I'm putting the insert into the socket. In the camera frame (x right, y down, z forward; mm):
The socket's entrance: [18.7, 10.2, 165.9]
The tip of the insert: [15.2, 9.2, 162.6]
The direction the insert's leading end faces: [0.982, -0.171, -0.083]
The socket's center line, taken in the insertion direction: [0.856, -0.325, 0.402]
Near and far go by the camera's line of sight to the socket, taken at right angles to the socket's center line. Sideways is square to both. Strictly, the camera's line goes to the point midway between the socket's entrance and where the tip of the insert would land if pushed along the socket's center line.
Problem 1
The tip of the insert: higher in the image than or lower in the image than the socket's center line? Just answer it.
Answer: higher
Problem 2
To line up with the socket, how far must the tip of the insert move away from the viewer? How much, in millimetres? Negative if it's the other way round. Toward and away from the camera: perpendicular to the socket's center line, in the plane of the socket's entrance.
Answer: 2
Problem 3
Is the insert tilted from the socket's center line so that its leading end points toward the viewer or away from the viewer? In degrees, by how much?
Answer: 27° toward
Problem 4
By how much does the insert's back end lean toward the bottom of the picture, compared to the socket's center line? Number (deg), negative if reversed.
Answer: -14
